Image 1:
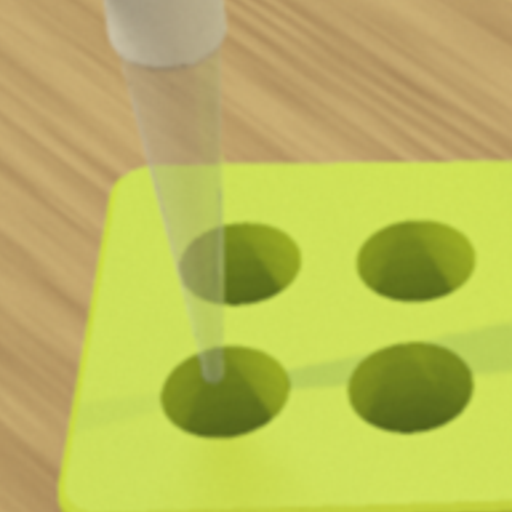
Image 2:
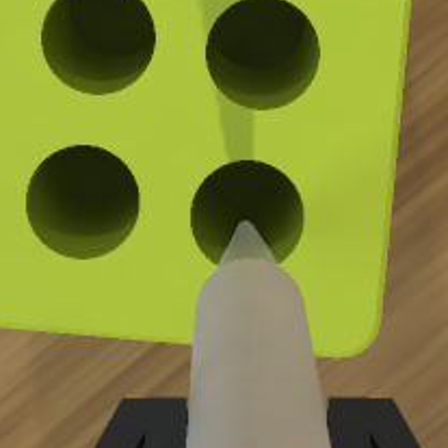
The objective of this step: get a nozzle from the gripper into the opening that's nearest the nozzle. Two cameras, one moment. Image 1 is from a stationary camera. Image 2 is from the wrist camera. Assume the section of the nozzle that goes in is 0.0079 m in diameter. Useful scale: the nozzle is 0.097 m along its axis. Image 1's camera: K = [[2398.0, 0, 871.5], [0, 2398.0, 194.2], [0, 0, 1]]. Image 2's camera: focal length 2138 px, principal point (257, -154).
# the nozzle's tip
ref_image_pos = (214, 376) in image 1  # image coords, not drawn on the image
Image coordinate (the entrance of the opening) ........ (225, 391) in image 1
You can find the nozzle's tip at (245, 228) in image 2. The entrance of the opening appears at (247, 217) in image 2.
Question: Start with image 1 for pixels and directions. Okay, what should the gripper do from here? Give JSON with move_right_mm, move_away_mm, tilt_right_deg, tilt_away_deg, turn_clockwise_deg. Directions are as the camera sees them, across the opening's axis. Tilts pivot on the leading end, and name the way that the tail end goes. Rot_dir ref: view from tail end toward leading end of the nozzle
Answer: {"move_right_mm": 0.8, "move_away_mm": -0.3, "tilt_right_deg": -1, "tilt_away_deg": 0, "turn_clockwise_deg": 0}
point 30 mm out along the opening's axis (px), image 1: (188, 140)
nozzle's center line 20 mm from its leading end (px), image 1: (192, 212)
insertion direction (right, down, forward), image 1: [-0.08, 0.73, 0.68]
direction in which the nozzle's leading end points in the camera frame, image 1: [-0.09, 0.73, 0.68]
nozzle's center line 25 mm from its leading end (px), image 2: (248, 278)
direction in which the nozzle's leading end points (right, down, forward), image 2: [-0.02, 0.01, 1.00]
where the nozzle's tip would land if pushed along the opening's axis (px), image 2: (245, 225)
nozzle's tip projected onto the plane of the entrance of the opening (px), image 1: (216, 390)
